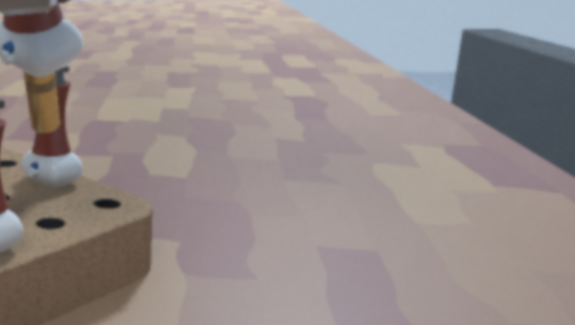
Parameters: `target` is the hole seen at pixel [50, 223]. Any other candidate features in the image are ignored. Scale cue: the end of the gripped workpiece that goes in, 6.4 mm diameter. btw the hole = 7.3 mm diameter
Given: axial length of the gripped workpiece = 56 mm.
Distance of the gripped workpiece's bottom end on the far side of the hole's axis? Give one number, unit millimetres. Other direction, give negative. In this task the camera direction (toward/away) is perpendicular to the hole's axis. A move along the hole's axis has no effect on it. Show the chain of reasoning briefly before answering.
Lower end at [45, 124], hole at [50, 223]
Gap along the axis ≈ 31.1 mm
Pushed straight in, it lands at [47, 254]
Its miss has a component of 31.6 px to the near side
Scale that way ≈ 1.77 px/mm
Offset = 31.6 / 1.77 = 17.9 mm
Answer: -17.9
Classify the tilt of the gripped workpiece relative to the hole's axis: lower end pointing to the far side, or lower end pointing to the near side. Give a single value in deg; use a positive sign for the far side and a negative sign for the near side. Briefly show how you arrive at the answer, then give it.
If it were straight, the gripped workpiece would be seen about 75° from end-on
It's seen about 54° from end-on
Its back end leans 75 - 54 = 21° to the near side, so its lower end points to the far side
Answer: +21
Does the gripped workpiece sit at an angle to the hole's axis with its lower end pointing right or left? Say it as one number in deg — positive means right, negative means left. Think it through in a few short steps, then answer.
Lower end at [45, 124]
20 mm back along its center line: [35, 44]
If it were straight, that would be at [44, 32]
The difference has a component of 8.2 px left
At about 4.91 px/mm, that's 8.2 / 4.91 = 1.7 mm
Its back end leans asin(1.7 / 20) = 5° that way, so its lower end points right
Answer: +5
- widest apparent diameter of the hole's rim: 28 px
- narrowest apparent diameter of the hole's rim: 11 px
